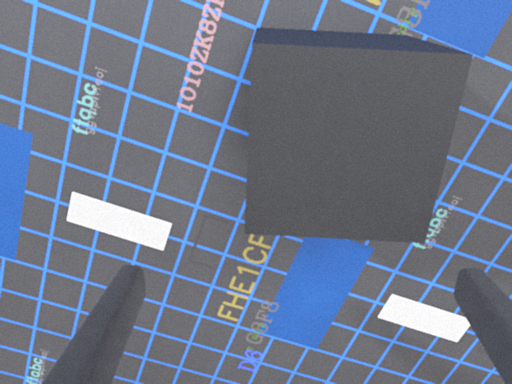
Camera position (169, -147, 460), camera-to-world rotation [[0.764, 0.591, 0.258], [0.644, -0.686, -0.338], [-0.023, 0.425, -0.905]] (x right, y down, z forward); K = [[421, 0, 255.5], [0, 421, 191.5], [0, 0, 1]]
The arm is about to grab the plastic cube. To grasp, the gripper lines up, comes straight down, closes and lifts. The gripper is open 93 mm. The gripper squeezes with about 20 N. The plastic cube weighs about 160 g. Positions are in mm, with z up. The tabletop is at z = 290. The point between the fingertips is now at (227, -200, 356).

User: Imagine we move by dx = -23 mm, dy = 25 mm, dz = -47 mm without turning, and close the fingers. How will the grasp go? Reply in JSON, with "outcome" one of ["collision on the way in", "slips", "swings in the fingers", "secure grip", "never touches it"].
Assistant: {"outcome": "secure grip"}

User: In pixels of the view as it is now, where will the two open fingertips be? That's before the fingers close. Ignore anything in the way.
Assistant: (164, 127) and (418, 127)

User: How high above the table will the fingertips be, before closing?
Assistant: 19 mm

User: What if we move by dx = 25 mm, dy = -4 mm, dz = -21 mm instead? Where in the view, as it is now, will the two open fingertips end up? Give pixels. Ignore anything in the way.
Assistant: (210, 290) and (467, 292)

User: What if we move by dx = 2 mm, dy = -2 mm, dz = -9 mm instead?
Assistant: (154, 270) and (443, 272)

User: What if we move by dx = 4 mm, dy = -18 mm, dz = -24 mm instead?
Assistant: (144, 276) and (396, 278)

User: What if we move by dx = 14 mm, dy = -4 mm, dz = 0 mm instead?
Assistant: (174, 311) and (474, 314)

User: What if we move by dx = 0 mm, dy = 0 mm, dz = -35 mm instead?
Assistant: (168, 224) and (418, 225)
